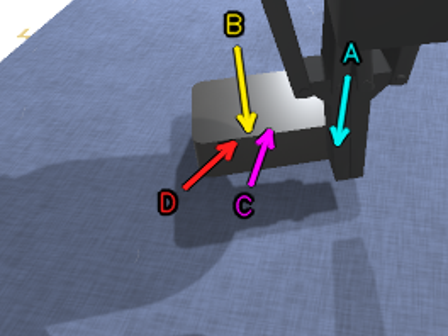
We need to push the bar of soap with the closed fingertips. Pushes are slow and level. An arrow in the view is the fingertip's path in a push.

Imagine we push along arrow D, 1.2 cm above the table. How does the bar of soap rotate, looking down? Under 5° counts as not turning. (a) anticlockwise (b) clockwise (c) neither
b
